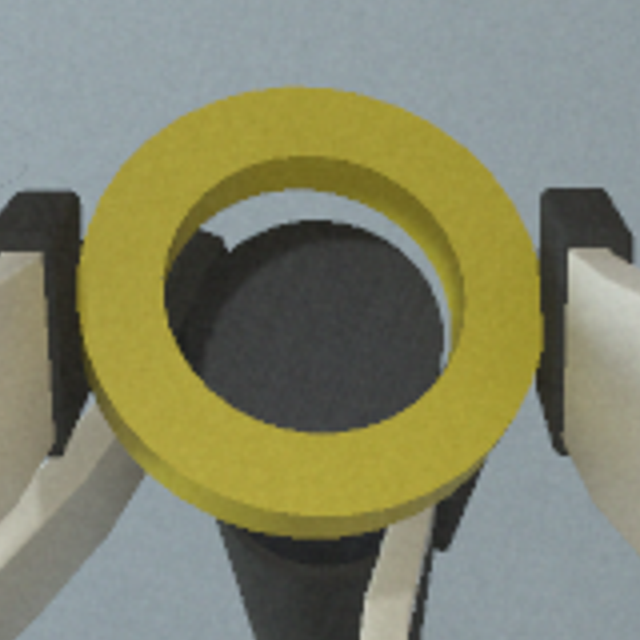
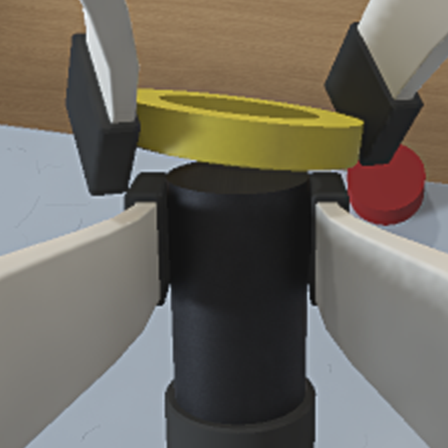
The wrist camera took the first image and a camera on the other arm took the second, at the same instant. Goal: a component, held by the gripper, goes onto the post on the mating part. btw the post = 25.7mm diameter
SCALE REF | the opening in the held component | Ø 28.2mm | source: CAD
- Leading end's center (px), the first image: (307, 320)
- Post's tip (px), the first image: (314, 337)
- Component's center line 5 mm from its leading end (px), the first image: (313, 299)
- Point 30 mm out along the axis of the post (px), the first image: (304, 209)
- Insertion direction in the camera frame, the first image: [0.00, 0.36, 0.93]
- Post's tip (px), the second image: (238, 174)
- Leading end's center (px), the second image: (235, 146)
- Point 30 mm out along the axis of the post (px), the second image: (236, 1)
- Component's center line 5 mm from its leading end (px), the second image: (238, 118)
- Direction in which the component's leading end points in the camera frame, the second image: [-0.12, 0.96, 0.23]
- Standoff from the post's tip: 5.2 mm
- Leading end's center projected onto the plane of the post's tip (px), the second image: (235, 175)
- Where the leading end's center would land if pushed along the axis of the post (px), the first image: (308, 339)

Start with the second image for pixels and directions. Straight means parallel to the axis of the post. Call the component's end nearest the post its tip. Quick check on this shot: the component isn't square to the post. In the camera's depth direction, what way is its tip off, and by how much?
Toward the camera, 5.2°

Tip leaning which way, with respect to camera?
Toward the camera.

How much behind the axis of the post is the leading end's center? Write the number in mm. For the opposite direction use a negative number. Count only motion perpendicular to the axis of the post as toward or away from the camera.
-0.4

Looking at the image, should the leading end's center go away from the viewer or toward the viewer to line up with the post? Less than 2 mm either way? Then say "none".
none

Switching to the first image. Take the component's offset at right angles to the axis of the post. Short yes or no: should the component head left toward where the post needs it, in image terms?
No

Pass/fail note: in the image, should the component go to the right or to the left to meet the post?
To the right

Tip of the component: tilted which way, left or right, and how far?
8.7° to the left

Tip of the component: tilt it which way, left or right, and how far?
8.7° to the right

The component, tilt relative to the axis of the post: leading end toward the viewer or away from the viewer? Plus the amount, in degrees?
1.4 degrees toward
